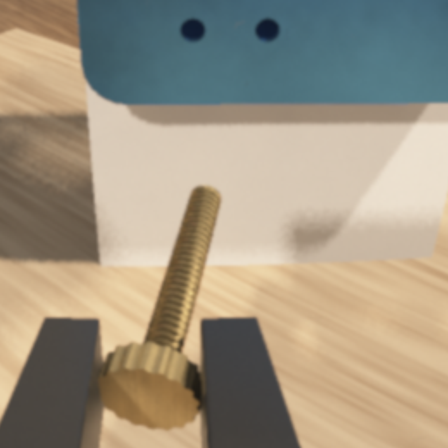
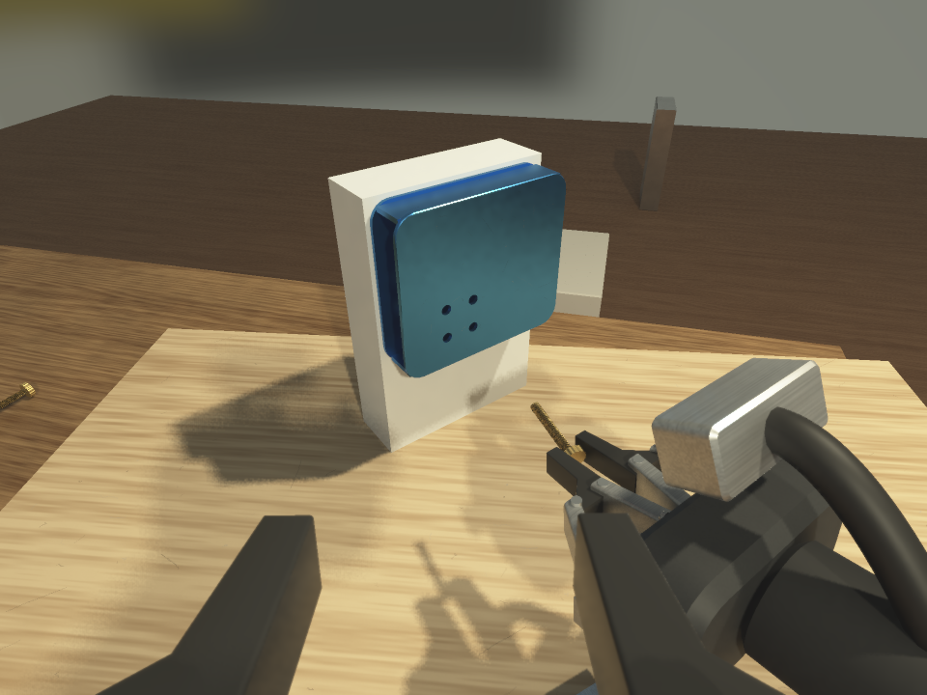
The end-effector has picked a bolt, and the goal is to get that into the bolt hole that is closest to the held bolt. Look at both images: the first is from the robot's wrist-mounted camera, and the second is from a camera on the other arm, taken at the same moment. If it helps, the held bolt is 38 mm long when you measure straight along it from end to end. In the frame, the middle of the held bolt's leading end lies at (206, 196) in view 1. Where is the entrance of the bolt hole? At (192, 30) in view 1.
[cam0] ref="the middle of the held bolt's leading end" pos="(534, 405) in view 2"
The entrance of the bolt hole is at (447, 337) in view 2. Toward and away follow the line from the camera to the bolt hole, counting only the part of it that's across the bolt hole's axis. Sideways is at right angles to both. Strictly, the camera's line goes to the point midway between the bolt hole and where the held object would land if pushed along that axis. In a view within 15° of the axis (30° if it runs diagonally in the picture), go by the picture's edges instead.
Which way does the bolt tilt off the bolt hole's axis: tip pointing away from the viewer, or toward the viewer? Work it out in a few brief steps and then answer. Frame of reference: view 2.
Tip at (534, 405)
30 mm back along its center line: (566, 448)
If it were straight, that would be at (577, 439)
The difference has a component of 2.2 px toward the viewer
At about 1.04 px/mm, that's 2.2 / 1.04 = 2.1 mm
Its back end leans asin(2.1 / 30) = 4° that way, so its tip points away from the viewer
Answer: away
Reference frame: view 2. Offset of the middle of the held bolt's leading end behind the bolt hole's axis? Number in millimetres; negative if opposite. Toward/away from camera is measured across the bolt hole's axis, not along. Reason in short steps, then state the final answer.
View 2: tip at (534, 405), bolt hole at (447, 337)
View 1: tip at (206, 196), bolt hole at (192, 30)
Let g be the gap along the axis, d the offset away from view 2's camera, and s the offset downward in view 2
s ≈ -0.4 mm
In view 2 it looks 54.8 mm out along the axis: 0.73 g + 0.69 d = 54.8
In view 1 it looks 0.0 mm across the axis (right is positive): 0.57 d - 0.82 s = 0.0
Solving: g = 75.6 mm, d = -0.6 mm
Answer: -0.6
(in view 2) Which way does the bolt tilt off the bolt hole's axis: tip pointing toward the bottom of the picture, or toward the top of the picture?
up
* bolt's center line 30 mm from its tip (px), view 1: (161, 350)
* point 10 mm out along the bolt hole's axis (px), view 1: (194, 44)
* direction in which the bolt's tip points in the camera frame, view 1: [0.21, -0.53, 0.82]
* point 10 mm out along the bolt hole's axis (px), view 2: (457, 345)
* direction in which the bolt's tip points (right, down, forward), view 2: [-0.40, -0.59, 0.70]
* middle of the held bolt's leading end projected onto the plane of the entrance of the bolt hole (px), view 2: (447, 336)
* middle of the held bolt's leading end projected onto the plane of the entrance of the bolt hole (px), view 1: (192, 27)
